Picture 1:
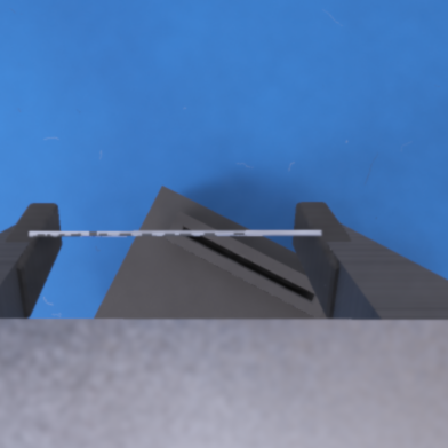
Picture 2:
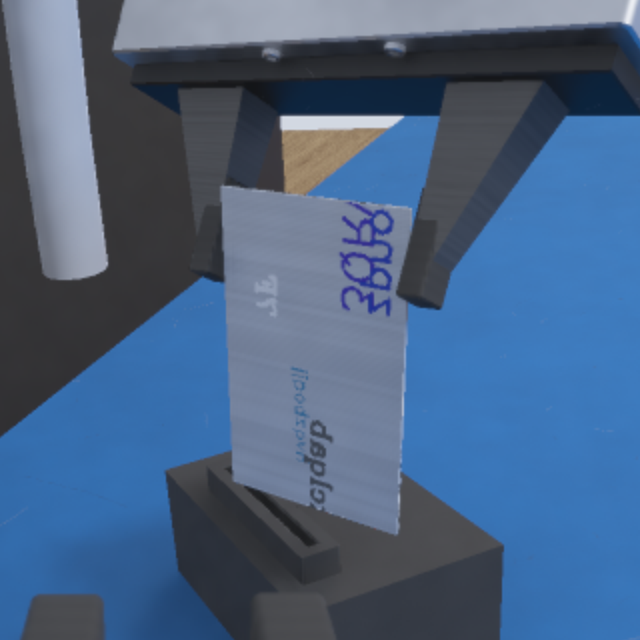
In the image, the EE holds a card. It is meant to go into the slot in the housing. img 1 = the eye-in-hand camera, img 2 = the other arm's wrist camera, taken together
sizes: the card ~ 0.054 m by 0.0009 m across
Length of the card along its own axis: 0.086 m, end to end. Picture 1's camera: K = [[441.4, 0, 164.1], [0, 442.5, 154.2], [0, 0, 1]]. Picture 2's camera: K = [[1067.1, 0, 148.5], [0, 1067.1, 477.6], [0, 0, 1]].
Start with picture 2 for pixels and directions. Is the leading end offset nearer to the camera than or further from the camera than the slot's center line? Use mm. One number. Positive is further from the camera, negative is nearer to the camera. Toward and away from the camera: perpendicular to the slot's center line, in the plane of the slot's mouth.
-22.5
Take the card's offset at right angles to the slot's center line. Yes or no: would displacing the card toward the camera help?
No
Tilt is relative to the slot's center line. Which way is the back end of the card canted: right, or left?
It's canted right.
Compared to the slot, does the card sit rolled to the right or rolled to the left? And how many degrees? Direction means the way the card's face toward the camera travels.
right, 27°
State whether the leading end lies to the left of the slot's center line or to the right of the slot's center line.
right
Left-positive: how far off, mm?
-12.4 mm
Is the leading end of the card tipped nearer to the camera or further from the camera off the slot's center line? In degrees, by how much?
nearer, 1°
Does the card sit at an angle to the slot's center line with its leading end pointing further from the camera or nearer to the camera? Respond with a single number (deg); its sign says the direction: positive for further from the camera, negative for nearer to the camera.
-1
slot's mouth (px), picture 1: [246, 263]
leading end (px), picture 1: [186, 234]
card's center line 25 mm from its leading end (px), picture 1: [183, 234]
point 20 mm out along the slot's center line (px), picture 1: [254, 264]
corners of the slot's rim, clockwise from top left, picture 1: [184, 226], [315, 294], [312, 301], [180, 233]
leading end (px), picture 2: [311, 506]
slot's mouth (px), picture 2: [267, 501]
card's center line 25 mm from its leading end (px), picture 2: [311, 425]
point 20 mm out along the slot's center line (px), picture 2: [262, 443]
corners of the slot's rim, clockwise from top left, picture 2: [224, 466], [232, 463], [317, 542], [308, 545]
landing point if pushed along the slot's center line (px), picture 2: [313, 538]
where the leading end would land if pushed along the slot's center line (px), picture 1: [186, 236]
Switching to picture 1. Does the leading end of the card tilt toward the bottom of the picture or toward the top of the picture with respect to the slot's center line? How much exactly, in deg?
up, 2°
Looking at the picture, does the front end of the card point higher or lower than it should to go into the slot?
higher
